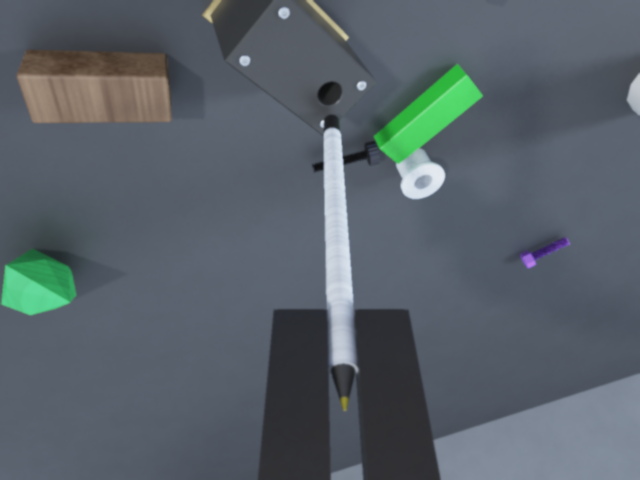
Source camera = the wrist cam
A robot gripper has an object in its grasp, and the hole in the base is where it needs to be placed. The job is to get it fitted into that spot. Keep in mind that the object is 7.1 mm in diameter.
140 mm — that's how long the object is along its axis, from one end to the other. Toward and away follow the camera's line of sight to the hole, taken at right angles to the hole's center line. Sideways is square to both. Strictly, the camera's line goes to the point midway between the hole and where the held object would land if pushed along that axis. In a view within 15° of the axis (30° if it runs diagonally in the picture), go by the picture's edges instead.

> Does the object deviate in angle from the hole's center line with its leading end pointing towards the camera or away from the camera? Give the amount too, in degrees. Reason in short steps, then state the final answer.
Leading end at (331, 120)
50 mm back along its center line: (334, 183)
If it were straight, that would be at (369, 189)
The difference has a component of 19.7 px towards the camera
At about 1.96 px/mm, that's 19.7 / 1.96 = 10.1 mm
Its rear end leans asin(10.1 / 50) = 12° that way, so its leading end points away from the camera
Answer: 12° away

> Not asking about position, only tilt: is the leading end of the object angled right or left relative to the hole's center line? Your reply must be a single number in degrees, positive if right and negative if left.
11

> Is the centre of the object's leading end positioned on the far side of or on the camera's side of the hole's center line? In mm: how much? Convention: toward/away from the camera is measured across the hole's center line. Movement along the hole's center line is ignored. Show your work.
Leading end at (331, 120), hole at (330, 94)
Gap along the axis ≈ 4.1 mm
Pushed straight in, it lands at (328, 116)
Its miss has a component of 17.9 px away from the camera
Scale that way ≈ 1.92 px/mm
Offset = 17.9 / 1.92 = 9.3 mm
Answer: 9.3 mm to the far side

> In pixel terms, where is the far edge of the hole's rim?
(335, 103)

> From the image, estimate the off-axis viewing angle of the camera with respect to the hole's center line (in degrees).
33

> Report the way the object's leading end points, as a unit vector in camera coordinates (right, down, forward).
[0.00, -0.65, 0.76]

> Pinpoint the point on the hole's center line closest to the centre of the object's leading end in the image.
(332, 98)
